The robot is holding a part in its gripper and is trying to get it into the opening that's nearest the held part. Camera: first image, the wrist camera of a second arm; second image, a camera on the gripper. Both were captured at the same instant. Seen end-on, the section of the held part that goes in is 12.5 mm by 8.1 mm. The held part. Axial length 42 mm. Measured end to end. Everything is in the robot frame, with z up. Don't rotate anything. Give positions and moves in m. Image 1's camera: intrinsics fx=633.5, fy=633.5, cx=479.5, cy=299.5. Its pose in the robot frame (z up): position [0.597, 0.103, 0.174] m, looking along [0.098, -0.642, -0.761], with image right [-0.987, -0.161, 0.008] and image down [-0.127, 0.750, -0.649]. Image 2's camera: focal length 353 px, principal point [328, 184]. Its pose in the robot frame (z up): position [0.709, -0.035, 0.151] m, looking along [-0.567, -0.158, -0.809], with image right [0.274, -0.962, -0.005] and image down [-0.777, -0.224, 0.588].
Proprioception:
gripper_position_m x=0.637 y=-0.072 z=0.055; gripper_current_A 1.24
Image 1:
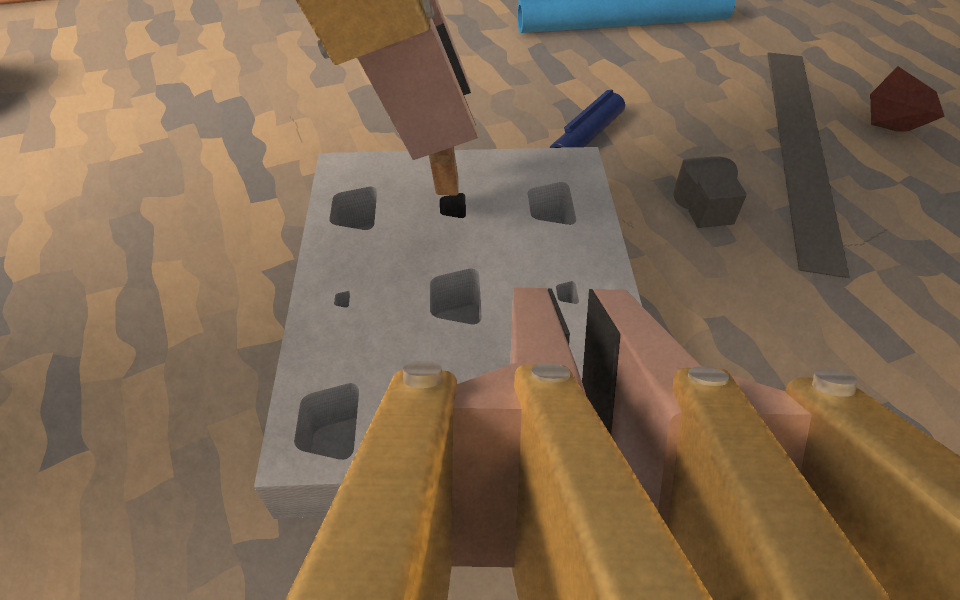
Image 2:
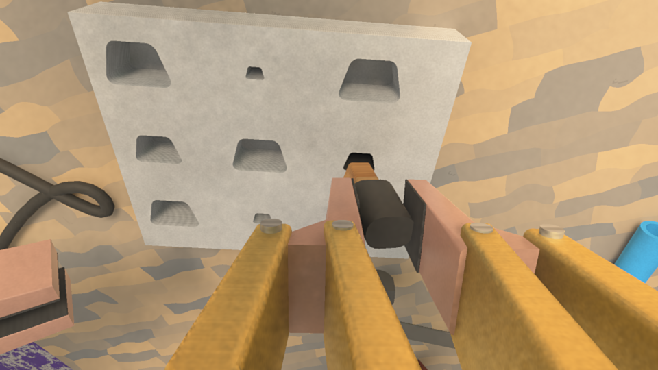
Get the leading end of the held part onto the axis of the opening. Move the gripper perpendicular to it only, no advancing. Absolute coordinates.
x=0.636 y=-0.074 z=0.055
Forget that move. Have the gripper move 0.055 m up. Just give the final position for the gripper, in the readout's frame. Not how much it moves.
x=0.637 y=-0.072 z=0.110
